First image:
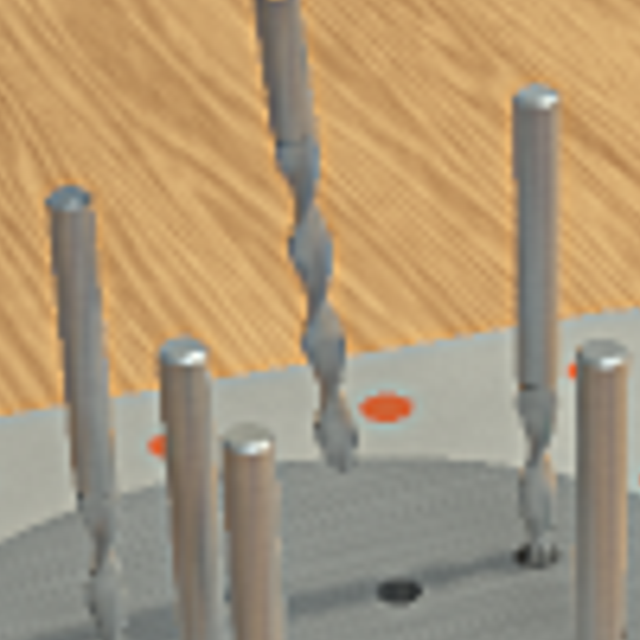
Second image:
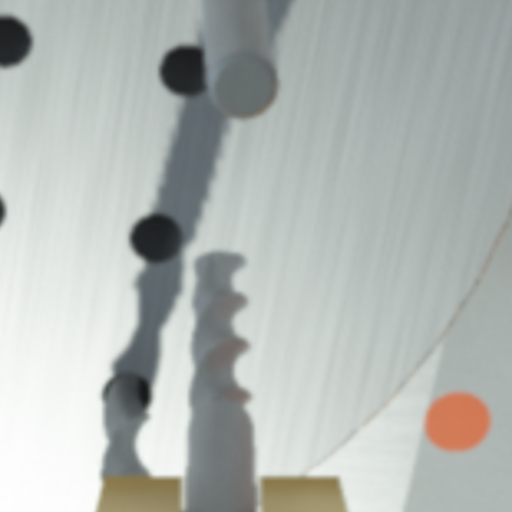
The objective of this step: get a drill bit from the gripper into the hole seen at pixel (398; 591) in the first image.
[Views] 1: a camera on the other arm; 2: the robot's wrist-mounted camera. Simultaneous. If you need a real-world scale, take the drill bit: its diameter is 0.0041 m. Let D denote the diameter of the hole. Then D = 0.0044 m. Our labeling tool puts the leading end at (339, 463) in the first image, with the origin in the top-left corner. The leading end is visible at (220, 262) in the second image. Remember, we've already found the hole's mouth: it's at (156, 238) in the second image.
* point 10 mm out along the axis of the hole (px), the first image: (396, 504)
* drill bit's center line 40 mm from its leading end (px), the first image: (289, 94)
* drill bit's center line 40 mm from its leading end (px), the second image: (220, 450)
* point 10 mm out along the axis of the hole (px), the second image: (156, 285)
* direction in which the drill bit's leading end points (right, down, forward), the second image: [0.01, -0.31, 0.95]
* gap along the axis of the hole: 1.32 cm
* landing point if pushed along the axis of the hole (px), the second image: (215, 201)
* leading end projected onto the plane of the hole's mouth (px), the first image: (344, 579)

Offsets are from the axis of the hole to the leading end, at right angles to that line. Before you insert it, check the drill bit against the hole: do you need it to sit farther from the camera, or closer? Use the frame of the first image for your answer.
Closer

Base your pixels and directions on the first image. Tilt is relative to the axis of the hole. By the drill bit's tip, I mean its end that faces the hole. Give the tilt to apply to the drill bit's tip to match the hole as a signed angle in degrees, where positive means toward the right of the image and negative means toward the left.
-4°

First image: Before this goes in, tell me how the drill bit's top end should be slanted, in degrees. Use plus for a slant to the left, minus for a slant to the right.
-4°

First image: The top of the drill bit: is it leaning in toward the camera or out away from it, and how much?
In toward the camera, 4 degrees

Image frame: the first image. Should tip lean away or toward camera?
toward

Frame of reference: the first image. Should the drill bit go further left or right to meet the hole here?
right

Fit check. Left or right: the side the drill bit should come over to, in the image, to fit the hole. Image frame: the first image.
Right

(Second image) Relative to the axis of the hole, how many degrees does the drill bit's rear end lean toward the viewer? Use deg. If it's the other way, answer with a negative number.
6

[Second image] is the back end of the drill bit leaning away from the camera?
no
